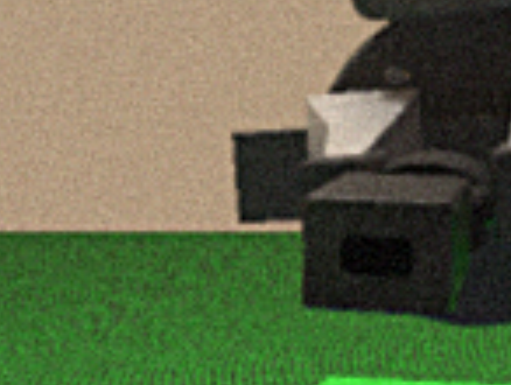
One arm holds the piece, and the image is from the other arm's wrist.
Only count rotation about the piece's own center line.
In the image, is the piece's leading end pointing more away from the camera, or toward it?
toward
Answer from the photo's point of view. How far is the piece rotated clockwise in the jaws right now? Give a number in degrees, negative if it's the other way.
5
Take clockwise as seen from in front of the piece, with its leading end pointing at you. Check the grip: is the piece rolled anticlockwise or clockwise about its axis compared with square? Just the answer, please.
clockwise
